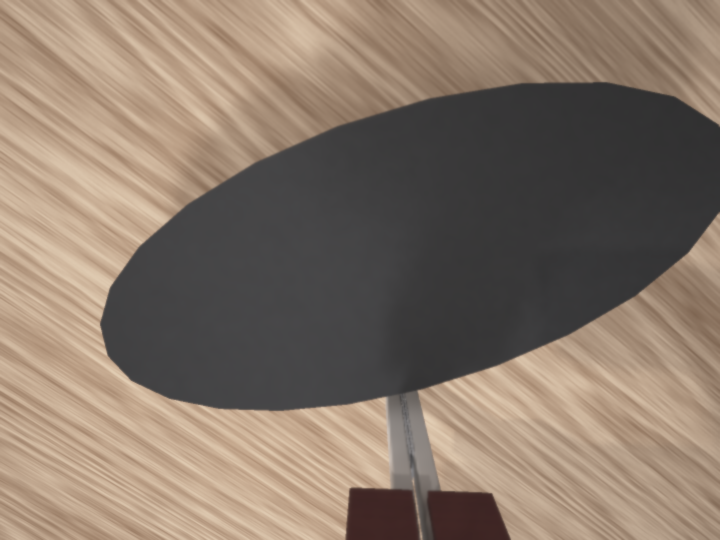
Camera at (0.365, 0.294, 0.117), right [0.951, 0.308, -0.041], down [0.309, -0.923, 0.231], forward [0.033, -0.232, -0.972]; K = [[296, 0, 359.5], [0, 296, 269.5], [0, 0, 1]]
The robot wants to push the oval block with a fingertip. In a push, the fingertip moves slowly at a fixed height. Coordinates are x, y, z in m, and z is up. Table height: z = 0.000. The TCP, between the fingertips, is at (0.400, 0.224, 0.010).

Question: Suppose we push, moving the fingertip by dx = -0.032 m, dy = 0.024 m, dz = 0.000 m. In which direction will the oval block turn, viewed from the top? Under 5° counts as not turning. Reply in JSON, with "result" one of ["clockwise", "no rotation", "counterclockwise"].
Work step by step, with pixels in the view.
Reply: The push goes from (400, 393) to (343, 318).
In the view, it goes mostly up.
The center of mass is at (381, 260).
The push's line passes left of the center of mass.
Pushing up, left of the center of mass, turns it clockwise.
Answer: {"result": "clockwise"}
